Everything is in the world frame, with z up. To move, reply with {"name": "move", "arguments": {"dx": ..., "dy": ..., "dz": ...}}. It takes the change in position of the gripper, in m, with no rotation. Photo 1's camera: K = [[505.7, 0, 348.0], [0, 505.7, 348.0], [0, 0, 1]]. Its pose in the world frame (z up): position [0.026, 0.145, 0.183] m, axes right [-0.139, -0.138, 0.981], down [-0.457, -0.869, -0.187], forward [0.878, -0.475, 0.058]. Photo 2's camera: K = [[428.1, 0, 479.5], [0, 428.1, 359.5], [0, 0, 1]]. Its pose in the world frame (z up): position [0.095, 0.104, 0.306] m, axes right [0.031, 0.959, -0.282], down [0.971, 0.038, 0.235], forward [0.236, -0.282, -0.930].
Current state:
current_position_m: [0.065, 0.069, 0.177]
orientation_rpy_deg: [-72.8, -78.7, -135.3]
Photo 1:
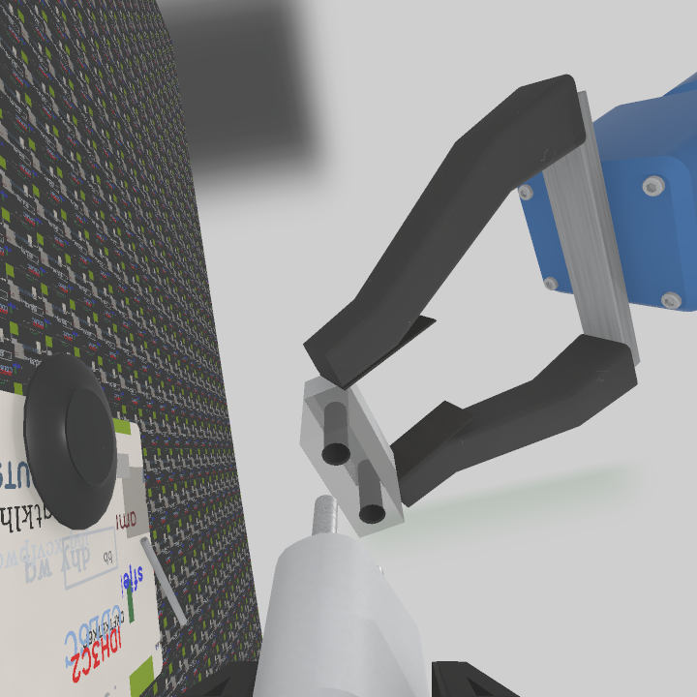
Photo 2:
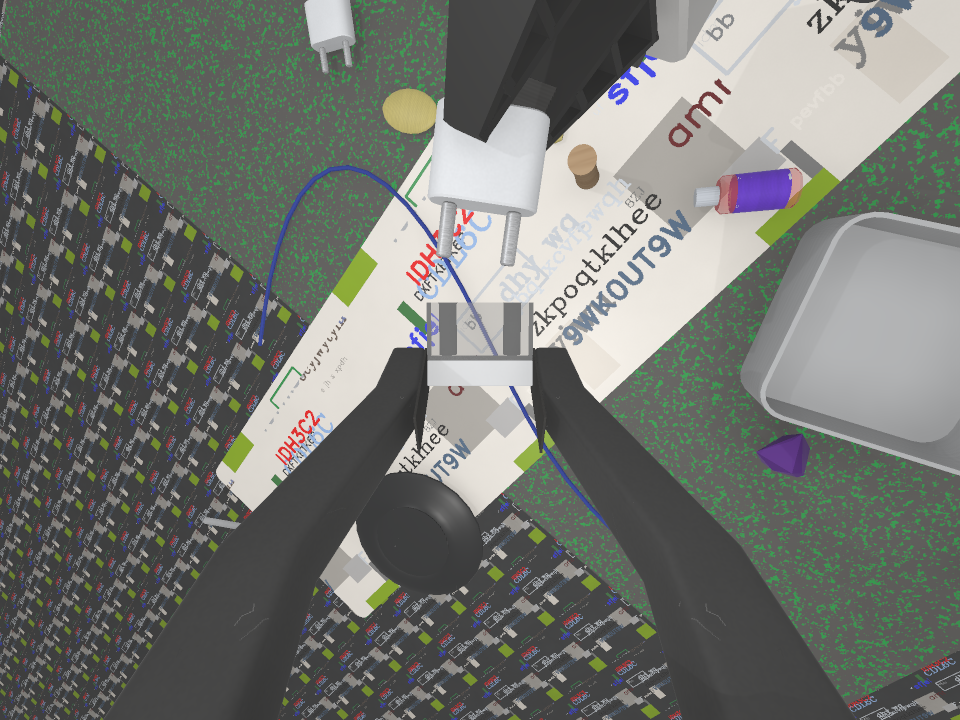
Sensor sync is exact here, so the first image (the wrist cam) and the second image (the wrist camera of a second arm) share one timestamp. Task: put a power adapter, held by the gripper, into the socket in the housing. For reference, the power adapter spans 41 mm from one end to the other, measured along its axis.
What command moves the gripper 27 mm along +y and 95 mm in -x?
{"name": "move", "arguments": {"dx": -0.095, "dy": 0.027, "dz": 0.000}}
